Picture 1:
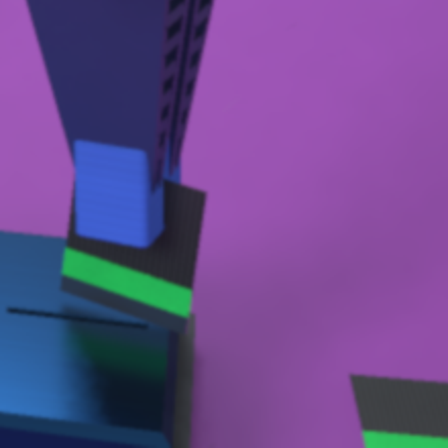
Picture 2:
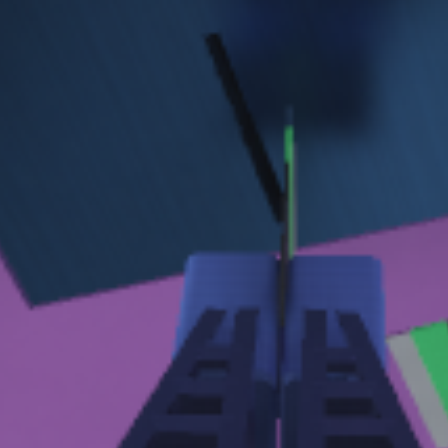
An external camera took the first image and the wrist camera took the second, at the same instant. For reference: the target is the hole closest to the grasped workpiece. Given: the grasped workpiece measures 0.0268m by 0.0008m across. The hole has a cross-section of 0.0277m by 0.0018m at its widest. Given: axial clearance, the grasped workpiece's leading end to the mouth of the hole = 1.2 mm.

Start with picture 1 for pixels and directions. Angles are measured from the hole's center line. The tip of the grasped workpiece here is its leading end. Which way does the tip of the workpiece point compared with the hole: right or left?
Left
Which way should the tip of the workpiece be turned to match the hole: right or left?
Right
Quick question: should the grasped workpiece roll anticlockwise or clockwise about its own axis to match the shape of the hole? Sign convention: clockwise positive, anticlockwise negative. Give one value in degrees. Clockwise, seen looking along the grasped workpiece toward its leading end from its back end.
-18
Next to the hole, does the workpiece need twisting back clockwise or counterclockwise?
counterclockwise
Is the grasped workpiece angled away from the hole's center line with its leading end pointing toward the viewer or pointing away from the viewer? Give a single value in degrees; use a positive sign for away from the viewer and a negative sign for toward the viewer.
1
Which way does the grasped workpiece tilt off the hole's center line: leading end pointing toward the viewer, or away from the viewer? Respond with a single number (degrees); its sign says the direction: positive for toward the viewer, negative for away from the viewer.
-1
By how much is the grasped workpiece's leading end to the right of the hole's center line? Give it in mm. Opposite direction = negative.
9.0
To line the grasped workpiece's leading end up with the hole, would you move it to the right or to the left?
Left
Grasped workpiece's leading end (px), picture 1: [122, 311]
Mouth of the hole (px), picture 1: [76, 317]
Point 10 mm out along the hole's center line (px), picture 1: [78, 273]
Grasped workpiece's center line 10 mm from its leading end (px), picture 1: [128, 268]
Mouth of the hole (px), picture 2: [249, 133]
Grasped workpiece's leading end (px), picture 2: [291, 193]
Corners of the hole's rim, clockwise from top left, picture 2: [203, 38], [217, 34], [292, 220], [278, 223]
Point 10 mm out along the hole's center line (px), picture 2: [243, 183]
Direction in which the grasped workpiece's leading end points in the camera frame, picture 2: [0.03, -0.66, 0.75]
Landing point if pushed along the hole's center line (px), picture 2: [291, 187]
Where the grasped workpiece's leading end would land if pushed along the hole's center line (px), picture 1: [122, 316]
